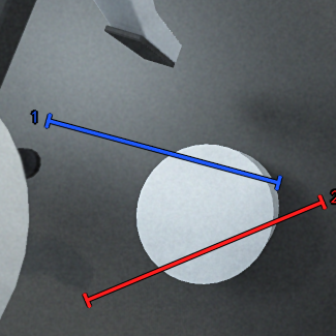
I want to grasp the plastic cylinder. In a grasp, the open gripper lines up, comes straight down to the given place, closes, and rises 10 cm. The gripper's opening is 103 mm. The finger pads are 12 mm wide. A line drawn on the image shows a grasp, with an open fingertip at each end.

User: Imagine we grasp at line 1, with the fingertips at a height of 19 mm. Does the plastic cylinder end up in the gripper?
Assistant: No.
